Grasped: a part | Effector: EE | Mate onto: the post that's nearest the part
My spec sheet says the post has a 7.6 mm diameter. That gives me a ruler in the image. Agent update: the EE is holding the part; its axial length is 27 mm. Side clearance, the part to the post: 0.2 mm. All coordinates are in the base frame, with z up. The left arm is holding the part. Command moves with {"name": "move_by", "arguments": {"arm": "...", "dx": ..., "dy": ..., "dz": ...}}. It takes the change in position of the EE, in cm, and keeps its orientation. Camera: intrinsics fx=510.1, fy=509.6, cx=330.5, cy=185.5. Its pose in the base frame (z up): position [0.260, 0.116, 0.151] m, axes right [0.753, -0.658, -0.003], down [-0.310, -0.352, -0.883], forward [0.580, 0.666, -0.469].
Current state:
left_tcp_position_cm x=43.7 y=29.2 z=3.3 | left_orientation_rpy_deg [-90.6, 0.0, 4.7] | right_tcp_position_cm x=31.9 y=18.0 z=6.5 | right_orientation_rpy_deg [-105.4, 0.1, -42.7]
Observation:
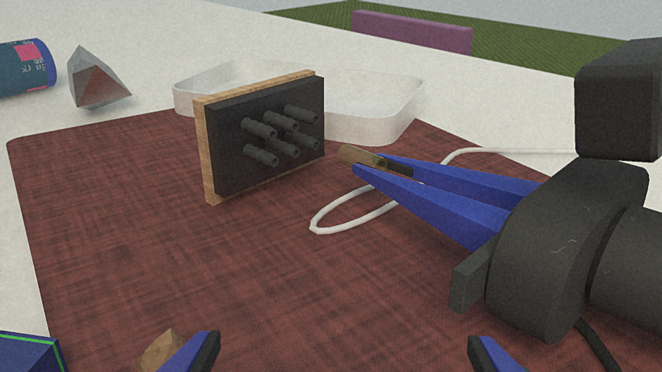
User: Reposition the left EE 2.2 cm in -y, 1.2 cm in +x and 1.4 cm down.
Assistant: {"name": "move_by", "arguments": {"arm": "left", "dx": 1.2, "dy": -2.2, "dz": -1.4}}

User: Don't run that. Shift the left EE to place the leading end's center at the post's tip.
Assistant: {"name": "move_by", "arguments": {"arm": "left", "dx": -0.2, "dy": 2.1, "dz": -0.2}}

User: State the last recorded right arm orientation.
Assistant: [-105.4, 0.1, -42.7]
